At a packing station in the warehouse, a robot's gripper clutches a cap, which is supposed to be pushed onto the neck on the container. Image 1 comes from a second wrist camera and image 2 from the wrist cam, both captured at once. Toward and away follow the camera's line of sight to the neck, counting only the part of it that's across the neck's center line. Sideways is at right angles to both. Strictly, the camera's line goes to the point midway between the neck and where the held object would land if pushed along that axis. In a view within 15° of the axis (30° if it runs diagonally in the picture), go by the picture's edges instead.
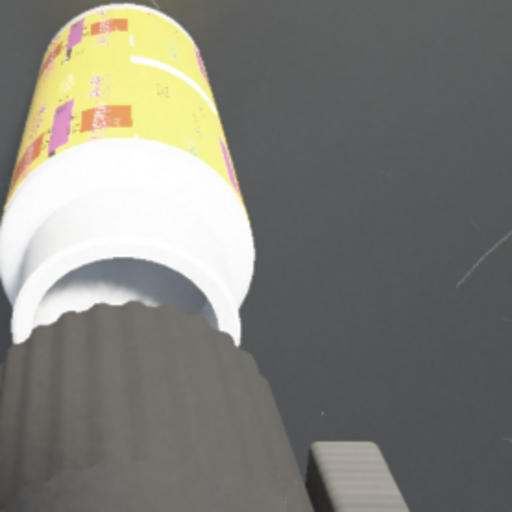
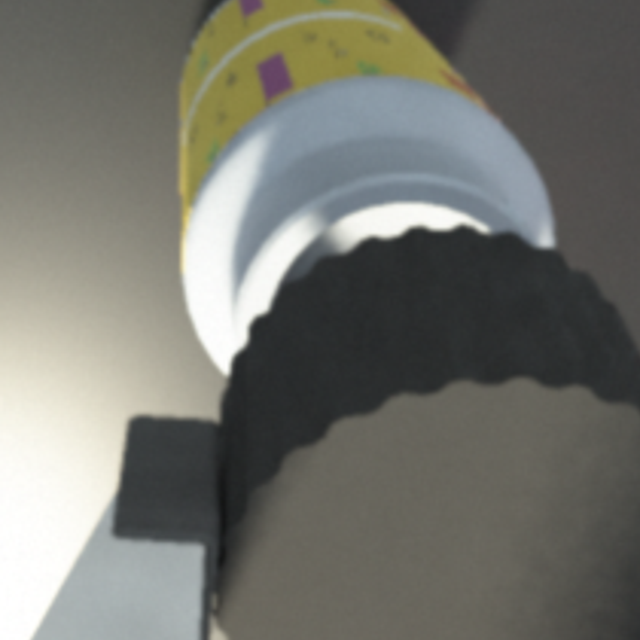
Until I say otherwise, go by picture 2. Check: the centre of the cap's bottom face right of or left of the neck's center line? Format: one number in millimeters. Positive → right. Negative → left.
0
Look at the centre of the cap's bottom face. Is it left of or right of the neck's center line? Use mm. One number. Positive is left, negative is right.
0
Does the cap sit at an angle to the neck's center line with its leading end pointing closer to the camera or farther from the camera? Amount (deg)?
closer, 3°
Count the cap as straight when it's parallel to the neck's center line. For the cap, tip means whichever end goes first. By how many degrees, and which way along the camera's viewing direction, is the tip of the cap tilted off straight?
3° toward the camera
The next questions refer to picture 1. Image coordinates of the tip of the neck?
(125, 336)
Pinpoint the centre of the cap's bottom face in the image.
(126, 431)
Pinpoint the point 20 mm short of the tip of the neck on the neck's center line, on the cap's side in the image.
(126, 432)
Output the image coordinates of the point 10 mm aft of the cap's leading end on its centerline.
(130, 488)
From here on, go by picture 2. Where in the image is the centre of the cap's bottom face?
(431, 413)
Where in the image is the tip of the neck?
(399, 331)
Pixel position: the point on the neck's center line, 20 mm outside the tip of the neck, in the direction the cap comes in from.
(431, 414)
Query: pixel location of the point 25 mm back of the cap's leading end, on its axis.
(467, 573)
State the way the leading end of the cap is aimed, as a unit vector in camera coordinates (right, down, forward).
[0.02, -0.28, 0.96]
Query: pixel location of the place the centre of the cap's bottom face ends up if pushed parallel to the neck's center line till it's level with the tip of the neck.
(399, 331)
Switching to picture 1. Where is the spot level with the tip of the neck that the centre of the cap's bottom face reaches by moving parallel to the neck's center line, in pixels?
(124, 336)
